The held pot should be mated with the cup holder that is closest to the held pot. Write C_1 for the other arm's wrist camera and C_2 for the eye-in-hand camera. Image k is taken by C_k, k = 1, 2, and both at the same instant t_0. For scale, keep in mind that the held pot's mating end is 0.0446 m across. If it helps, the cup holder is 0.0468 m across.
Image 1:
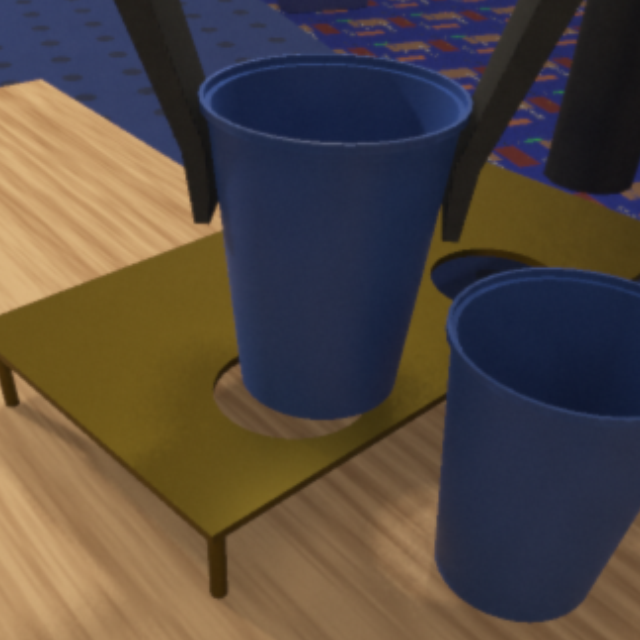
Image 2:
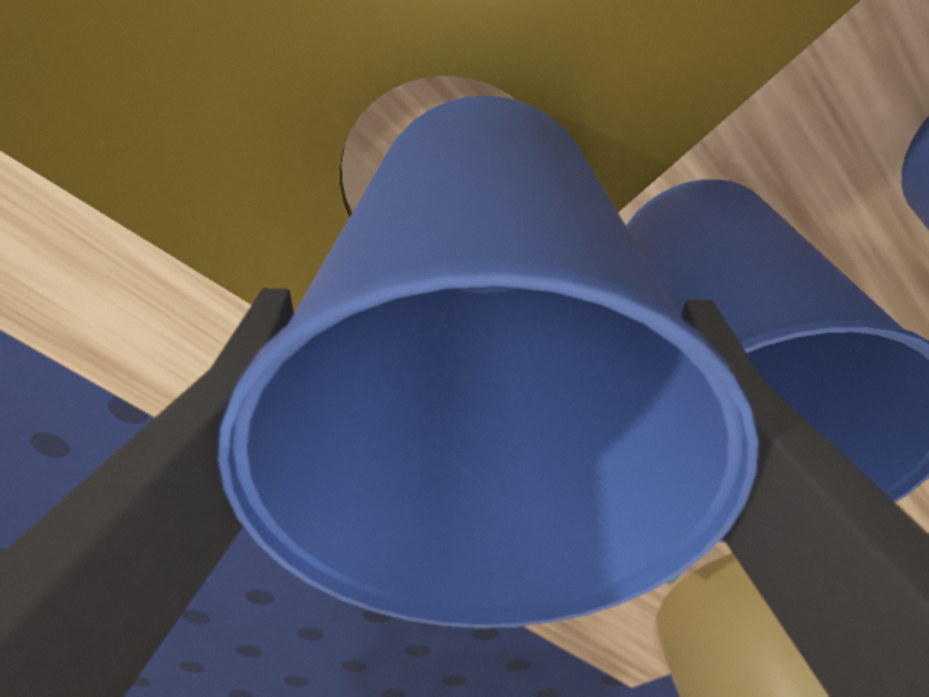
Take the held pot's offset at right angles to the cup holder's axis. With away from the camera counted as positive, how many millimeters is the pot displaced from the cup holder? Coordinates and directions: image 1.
-0.9 mm
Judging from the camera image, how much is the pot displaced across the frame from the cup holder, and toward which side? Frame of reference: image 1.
7.5 mm toward the right
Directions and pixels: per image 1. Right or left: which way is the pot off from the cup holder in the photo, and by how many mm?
Right, 7.5 mm
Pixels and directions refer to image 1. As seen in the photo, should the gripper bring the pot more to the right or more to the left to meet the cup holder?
It should bring it more to the left.
